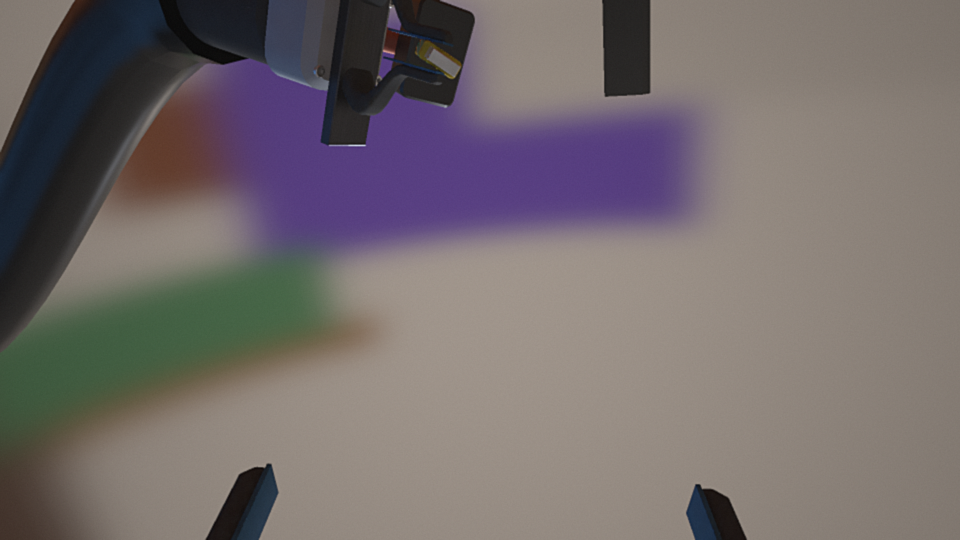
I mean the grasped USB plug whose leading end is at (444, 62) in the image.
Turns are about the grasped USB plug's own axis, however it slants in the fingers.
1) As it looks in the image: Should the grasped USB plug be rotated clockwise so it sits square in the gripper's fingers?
no
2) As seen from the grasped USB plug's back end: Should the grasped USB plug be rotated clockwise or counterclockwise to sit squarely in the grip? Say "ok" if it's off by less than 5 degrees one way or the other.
clockwise
